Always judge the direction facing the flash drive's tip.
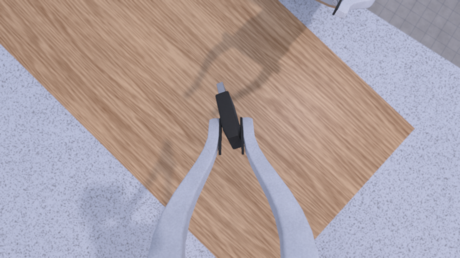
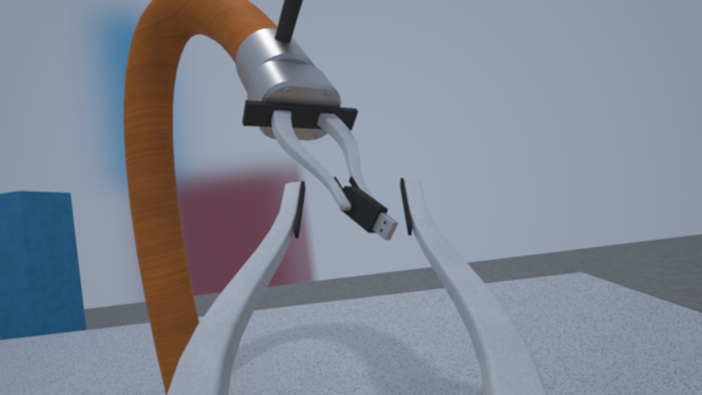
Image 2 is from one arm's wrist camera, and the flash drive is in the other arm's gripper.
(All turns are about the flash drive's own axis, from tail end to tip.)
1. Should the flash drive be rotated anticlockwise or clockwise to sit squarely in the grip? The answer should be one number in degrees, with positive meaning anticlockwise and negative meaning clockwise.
14

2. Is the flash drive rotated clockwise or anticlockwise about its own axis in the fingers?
clockwise
